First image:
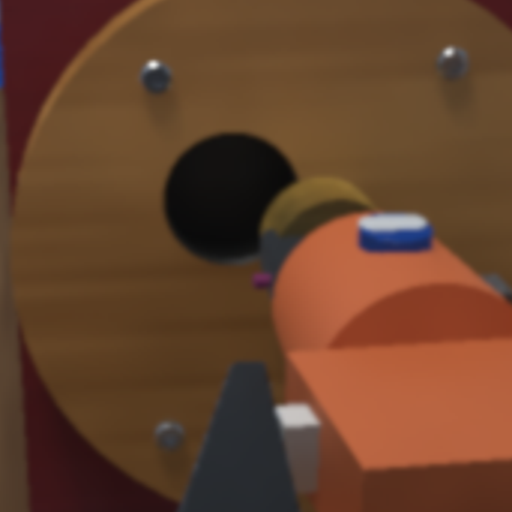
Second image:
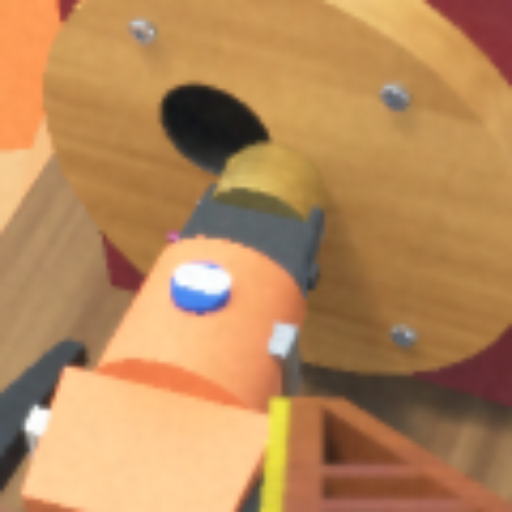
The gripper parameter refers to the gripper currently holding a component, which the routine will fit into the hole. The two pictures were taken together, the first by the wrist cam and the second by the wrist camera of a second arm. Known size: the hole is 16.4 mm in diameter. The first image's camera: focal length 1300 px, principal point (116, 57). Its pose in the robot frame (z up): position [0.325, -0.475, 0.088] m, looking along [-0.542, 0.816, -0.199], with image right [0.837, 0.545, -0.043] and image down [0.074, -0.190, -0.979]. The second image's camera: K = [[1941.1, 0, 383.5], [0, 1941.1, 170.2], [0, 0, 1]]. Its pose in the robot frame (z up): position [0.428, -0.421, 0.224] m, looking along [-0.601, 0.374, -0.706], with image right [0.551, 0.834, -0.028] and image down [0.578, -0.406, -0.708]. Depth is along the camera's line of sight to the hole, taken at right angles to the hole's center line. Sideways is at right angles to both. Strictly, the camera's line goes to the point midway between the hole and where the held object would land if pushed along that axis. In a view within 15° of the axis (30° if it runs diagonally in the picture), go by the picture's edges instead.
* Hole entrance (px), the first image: (231, 199)
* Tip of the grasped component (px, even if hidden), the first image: (314, 226)
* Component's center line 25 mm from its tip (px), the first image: (375, 317)
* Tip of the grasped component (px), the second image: (281, 174)
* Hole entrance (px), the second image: (215, 132)
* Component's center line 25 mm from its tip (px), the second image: (220, 314)
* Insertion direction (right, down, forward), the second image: [0.38, -0.66, 0.65]
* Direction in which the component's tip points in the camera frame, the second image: [0.29, -0.73, 0.62]
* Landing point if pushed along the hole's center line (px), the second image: (284, 169)
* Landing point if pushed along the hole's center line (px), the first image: (312, 224)

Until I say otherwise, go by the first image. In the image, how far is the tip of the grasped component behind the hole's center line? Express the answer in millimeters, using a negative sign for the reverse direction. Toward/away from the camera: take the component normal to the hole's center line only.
7.3

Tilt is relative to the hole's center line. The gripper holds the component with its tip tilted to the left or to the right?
The tip is tilted to the left.

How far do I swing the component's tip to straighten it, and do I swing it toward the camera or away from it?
6°, away from the camera

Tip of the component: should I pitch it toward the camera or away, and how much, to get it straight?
Away, 6°

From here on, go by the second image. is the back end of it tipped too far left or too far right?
right
